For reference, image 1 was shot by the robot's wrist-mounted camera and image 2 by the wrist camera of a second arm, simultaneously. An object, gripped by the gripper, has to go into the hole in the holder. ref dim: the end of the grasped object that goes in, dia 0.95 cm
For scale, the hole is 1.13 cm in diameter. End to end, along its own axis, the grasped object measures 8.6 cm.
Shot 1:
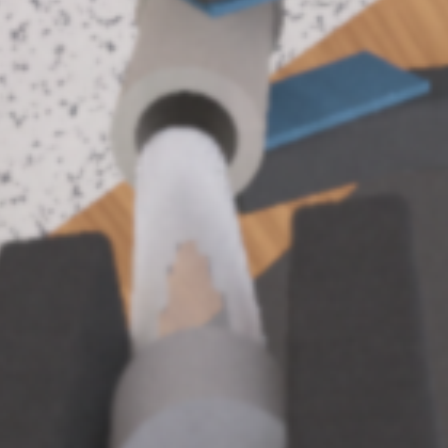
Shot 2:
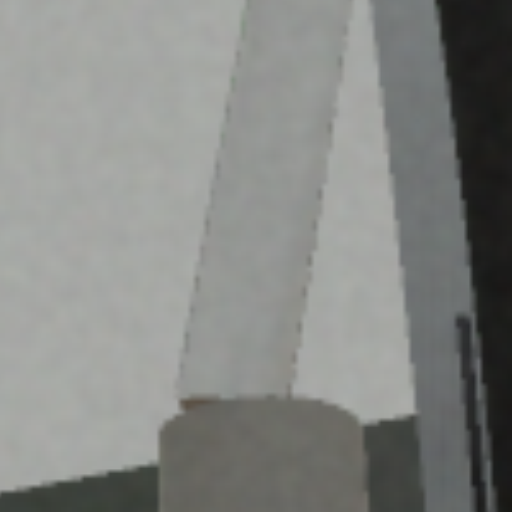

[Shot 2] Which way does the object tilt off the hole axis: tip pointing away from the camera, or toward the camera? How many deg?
Away, 8°
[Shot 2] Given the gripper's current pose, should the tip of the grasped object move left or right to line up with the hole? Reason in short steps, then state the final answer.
Tip at (230, 412), hole at (260, 435)
Gap along the axis ≈ 2.5 mm
Pushed straight in, it lands at (231, 440)
Its miss has a component of 29.3 px left
Scale that way ≈ 12.31 px/mm
Offset = 29.3 / 12.31 = 2.4 mm
Final answer: Right
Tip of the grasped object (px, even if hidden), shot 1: (180, 169)
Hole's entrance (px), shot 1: (186, 138)
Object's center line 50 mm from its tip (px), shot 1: (193, 308)
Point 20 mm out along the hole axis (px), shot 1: (170, 223)
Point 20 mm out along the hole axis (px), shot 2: (250, 219)
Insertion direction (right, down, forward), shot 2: [0.04, 0.94, -0.33]
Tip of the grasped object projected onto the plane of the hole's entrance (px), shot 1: (182, 160)
